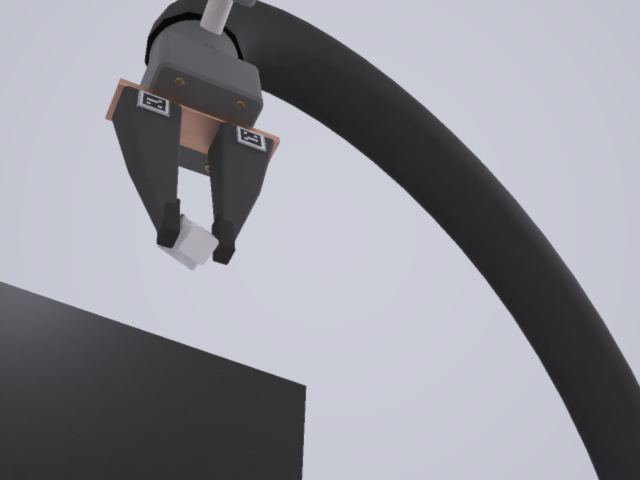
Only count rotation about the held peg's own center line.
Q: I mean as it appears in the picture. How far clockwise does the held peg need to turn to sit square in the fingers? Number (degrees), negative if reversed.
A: -18.4

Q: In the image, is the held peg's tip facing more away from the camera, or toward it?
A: toward
